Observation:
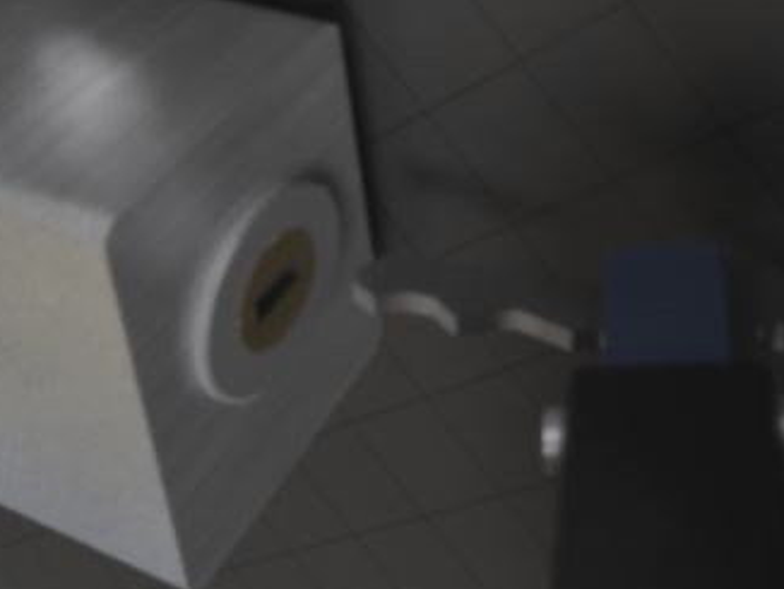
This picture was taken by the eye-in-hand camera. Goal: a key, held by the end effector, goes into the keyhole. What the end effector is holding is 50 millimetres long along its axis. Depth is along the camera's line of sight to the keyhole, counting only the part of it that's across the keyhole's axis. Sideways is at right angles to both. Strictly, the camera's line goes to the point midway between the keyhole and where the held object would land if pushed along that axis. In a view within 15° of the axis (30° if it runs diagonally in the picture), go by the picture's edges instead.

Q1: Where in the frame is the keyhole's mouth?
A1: (278, 288)
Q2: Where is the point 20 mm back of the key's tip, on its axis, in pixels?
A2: (533, 311)
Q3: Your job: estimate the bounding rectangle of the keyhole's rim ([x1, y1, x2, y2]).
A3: [254, 254, 301, 325]
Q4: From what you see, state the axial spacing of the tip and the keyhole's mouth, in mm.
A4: 9
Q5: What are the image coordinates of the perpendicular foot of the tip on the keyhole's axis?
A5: (348, 312)
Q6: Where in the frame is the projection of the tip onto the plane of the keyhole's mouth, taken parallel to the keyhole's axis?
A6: (287, 260)
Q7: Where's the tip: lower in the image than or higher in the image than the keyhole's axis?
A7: Higher
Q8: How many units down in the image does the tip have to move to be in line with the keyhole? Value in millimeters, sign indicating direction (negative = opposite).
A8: 3
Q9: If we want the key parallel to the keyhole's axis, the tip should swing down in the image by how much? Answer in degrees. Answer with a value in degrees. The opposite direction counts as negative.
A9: -8
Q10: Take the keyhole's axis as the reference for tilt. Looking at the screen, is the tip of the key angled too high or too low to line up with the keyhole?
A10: Too low
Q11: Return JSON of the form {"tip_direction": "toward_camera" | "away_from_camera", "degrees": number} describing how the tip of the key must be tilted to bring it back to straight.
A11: {"tip_direction": "away_from_camera", "degrees": 13}
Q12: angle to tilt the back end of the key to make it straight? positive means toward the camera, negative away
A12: +13°
